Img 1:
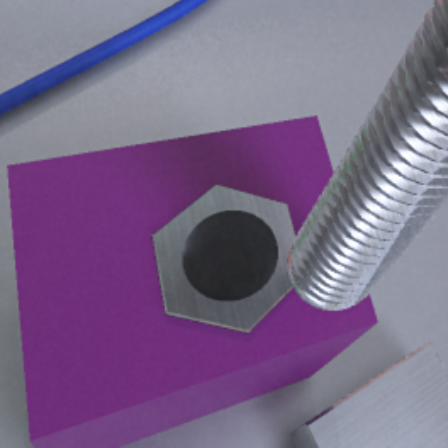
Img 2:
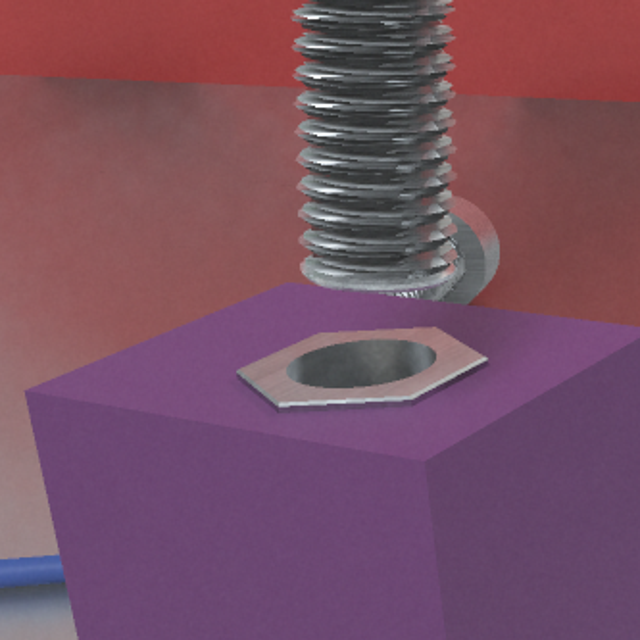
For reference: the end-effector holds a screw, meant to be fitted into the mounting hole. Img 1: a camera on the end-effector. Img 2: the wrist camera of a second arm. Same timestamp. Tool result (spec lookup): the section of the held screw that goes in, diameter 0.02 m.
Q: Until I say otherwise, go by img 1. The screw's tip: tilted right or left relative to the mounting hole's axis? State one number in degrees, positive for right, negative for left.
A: -1
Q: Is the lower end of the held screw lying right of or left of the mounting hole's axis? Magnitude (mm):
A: 20 mm right
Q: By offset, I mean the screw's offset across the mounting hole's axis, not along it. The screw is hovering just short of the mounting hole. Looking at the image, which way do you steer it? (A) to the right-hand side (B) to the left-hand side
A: B
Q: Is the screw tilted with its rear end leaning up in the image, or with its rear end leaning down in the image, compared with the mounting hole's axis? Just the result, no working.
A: up
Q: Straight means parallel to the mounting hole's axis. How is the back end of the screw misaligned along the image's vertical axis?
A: Tilted up
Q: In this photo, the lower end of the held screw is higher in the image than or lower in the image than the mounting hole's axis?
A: lower
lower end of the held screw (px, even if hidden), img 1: (331, 266)
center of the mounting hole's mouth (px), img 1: (231, 254)
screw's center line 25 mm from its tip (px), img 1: (368, 215)
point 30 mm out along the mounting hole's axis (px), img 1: (252, 207)
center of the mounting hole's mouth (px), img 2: (361, 362)
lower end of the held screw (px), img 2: (379, 275)
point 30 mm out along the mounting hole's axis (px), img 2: (333, 149)
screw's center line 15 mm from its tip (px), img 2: (376, 156)
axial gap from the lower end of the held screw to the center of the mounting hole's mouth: 18 mm
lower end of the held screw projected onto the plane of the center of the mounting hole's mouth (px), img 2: (395, 406)
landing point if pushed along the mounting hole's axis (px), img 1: (313, 288)
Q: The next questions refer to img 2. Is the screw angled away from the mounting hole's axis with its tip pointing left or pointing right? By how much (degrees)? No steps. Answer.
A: 6 deg left
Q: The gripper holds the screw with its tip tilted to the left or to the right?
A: The tip is tilted to the left.
